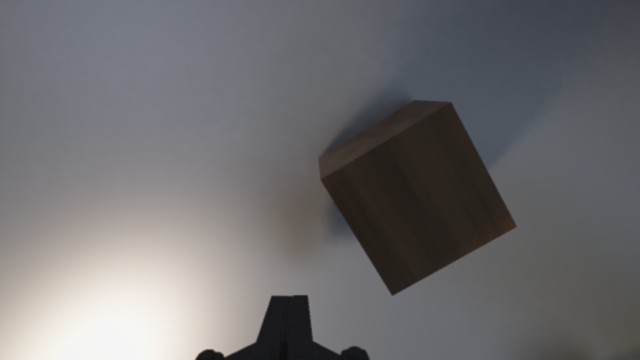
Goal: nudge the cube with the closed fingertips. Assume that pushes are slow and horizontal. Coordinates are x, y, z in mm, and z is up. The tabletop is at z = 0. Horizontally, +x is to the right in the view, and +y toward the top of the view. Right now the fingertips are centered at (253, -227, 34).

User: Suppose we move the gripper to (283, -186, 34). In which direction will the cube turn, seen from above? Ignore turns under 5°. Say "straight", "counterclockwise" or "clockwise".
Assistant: clockwise
